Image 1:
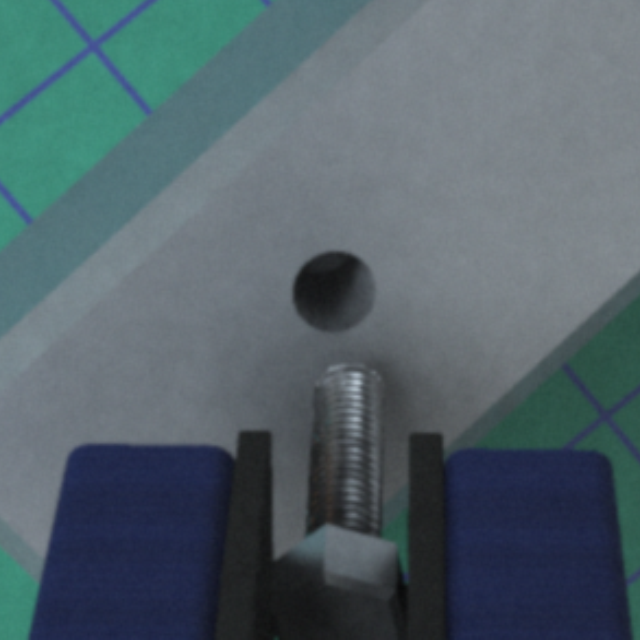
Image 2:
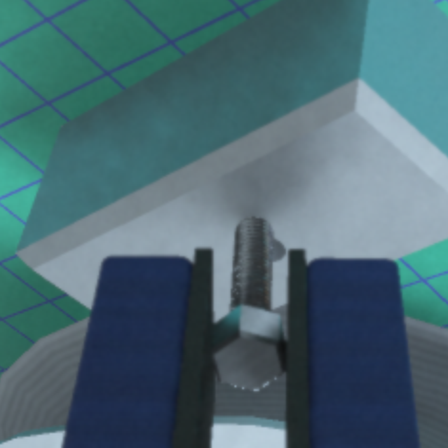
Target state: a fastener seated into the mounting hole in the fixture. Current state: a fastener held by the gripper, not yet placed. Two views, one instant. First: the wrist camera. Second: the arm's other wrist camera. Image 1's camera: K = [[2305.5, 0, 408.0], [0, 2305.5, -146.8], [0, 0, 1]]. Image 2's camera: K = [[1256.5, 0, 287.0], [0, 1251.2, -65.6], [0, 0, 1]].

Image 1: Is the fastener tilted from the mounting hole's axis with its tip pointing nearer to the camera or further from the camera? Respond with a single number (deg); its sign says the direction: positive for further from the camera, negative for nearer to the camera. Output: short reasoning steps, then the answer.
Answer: Tip at (349, 390)
10 mm back along its center line: (344, 510)
If it were straight, that would be at (369, 461)
The difference has a component of 43.6 px further from the camera
At about 18.45 px/mm, that's 43.6 / 18.45 = 2.4 mm
Its back end leans asin(2.4 / 10) = 14° that way, so its tip points nearer to the camera
Final answer: -14
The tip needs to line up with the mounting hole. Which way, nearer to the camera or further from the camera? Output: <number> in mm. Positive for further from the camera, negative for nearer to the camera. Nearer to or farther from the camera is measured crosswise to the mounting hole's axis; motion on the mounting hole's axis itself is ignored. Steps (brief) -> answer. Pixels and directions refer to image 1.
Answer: Image 1: tip at (349, 390), mounting hole at (334, 291)
Image 2: tip at (254, 231), mounting hole at (263, 249)
Let g be the gap along the axis, d the offset away from image 1's camera, and s the offset to the right in image 1
s ≈ -0.7 mm
In image 1 it looks 5.4 mm out along the axis: 0.33 g + 0.95 d + 0.01 s = 5.4
In image 2 it looks -1.6 mm out along the axis: 0.82 g - 0.54 d + 0.22 s = -1.6
Solving: g = 1.6 mm, d = 5.1 mm
Final answer: -5.1
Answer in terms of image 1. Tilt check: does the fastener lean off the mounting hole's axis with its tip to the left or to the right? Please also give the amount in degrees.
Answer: right, 11°
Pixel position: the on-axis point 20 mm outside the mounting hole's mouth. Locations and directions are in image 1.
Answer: (374, 426)
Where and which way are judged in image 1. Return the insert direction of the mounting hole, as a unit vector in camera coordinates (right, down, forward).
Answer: [-0.13, -0.13, 0.98]
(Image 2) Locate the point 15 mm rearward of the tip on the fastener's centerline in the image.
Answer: (249, 333)
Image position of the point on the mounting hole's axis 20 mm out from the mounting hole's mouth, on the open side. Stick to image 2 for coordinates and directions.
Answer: (232, 425)
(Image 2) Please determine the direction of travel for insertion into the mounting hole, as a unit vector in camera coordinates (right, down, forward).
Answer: [0.13, -0.64, 0.76]
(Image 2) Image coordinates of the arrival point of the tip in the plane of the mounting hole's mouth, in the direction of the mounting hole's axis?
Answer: (256, 218)
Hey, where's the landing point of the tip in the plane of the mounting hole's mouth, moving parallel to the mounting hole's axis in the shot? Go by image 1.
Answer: (346, 380)
